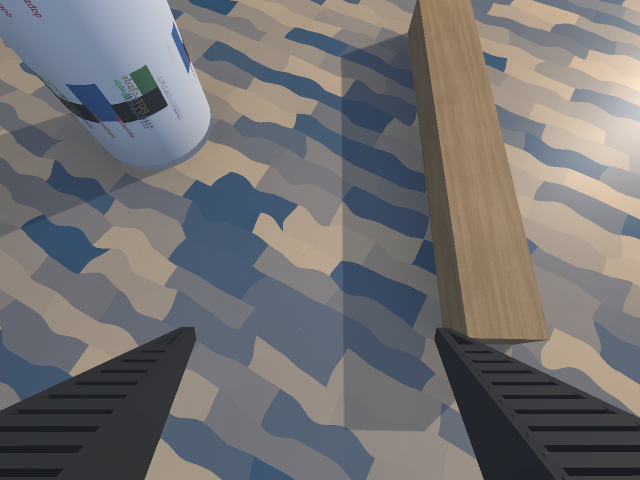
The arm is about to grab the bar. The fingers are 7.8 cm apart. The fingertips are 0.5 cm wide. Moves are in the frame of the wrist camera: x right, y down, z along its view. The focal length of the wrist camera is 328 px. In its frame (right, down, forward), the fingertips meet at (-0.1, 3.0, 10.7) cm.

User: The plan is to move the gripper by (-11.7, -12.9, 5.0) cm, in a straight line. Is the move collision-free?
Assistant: No.

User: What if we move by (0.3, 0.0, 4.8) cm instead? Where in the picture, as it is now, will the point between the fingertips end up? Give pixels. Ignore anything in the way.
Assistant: (323, 304)

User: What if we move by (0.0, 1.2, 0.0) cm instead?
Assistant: (315, 369)
